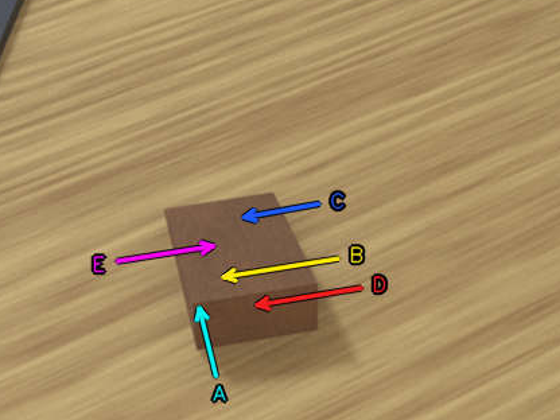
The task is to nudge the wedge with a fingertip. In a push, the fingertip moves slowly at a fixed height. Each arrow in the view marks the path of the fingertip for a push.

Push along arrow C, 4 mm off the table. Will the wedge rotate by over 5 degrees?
Yes

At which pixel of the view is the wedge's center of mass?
(241, 271)

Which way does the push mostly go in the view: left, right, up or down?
left

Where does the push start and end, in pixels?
From (318, 203) to (244, 217)
